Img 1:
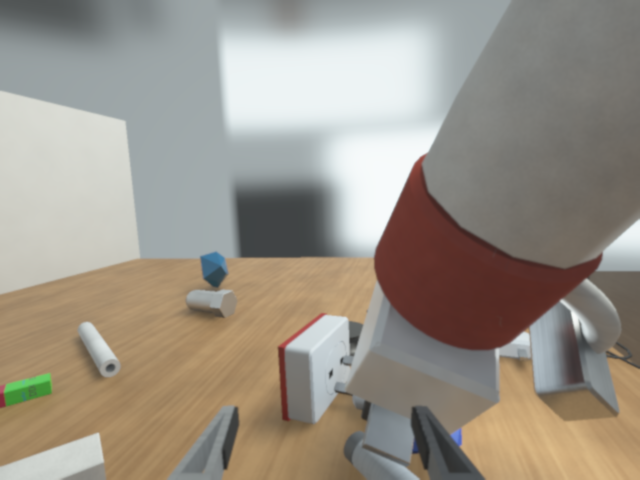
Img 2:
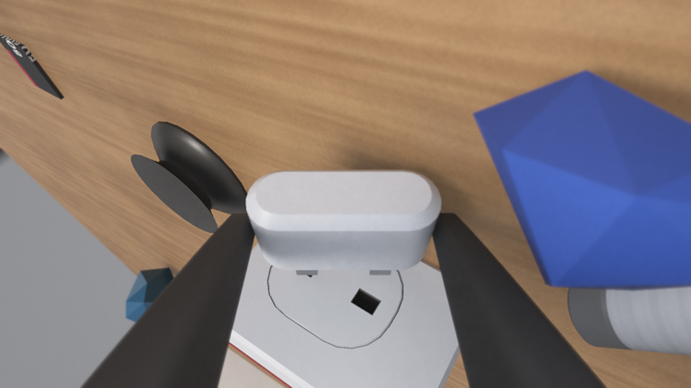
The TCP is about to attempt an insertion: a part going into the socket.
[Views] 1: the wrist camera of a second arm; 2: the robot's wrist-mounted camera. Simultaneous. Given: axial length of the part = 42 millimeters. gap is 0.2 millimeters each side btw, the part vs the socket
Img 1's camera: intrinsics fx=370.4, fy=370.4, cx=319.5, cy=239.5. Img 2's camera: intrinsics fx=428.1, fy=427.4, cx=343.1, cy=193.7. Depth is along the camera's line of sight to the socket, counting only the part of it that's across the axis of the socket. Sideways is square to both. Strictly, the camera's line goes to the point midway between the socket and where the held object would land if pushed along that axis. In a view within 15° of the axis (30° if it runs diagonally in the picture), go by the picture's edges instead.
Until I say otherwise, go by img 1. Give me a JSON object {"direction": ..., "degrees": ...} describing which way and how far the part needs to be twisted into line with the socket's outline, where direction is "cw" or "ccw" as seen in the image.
{"direction": "cw", "degrees": 33}
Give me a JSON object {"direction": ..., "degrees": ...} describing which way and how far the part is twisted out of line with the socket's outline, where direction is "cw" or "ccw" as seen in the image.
{"direction": "ccw", "degrees": 33}
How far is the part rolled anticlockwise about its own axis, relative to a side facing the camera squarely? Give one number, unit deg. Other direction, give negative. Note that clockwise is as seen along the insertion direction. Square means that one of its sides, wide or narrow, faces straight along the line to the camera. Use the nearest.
-28
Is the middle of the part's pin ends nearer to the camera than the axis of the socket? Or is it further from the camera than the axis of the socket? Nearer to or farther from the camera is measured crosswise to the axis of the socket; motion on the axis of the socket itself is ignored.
further
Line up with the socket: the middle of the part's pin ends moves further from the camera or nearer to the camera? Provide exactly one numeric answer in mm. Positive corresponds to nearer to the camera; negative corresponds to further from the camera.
2
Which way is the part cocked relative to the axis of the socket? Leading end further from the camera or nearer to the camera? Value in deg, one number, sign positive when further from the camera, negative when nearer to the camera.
0
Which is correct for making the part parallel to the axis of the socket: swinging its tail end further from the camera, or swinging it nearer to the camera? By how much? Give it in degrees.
0°
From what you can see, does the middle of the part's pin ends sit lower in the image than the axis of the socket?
yes
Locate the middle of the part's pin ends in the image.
(339, 373)
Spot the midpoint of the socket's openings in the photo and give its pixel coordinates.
(336, 367)
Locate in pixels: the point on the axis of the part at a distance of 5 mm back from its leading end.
(346, 374)
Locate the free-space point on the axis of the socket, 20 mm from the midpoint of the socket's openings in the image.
(362, 371)
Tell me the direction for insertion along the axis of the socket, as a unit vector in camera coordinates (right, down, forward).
[-0.91, -0.01, 0.41]
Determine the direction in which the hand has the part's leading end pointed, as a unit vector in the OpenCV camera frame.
[-0.91, -0.01, 0.41]
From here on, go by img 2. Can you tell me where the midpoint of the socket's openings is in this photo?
(335, 282)
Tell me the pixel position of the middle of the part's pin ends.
(343, 269)
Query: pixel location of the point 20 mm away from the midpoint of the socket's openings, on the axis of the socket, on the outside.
(333, 253)
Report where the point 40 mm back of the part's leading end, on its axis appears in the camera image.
(343, 196)
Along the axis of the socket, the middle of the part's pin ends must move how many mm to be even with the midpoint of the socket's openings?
2 mm
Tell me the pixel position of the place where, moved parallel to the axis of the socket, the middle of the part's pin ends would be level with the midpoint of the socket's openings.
(343, 273)
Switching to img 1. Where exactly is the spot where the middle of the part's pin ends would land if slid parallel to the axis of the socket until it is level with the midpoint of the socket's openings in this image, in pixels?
(336, 372)
